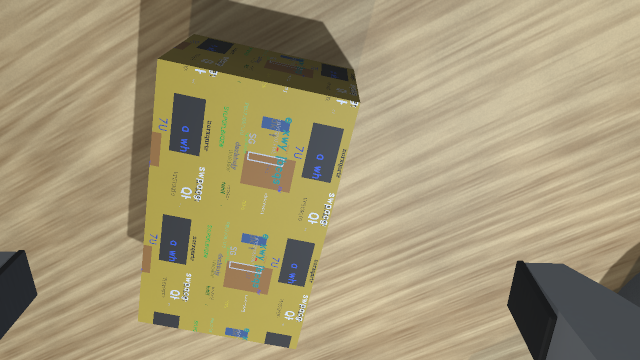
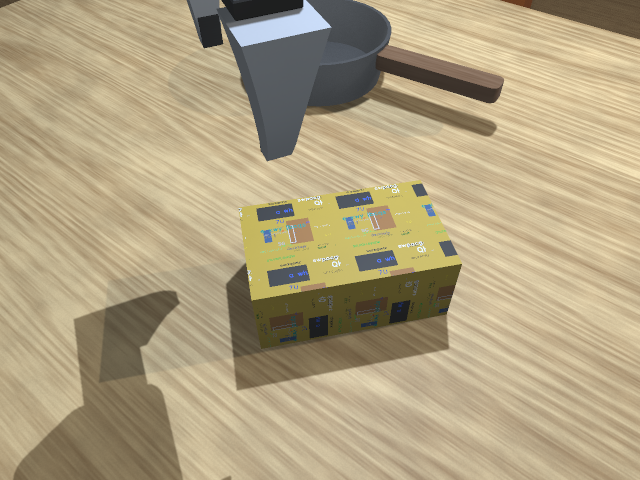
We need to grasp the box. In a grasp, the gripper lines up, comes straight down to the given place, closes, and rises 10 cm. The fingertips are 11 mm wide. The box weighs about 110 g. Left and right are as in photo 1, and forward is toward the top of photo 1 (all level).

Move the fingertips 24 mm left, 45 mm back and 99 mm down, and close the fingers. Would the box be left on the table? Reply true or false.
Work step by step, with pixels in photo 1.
Open fingertips: (130, 216) and (353, 221)
Their height above the table: 46 mm
Way in: clear.
The fingers overlap it by 5 mm from their tips.
Width at the pads: 74 mm
Once gripped, the pads press on it about 10° from head-on.
Weight: about 110 g
Center of mass: (246, 195), 1 mm horizontally from the middle of where it's gripped
The pads can hold that.
Answer: false

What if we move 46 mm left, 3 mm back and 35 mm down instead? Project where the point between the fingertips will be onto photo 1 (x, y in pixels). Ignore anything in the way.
(106, 205)

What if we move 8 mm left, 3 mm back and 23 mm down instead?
(247, 229)

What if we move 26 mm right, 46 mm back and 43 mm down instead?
(375, 313)
